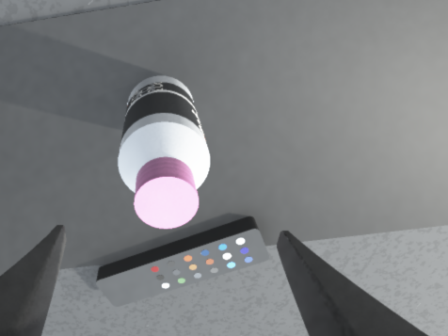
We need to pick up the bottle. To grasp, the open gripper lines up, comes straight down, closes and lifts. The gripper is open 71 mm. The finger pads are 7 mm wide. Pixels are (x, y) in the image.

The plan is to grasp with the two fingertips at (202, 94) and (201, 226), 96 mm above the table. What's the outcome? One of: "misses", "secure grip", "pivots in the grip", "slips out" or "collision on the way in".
slips out
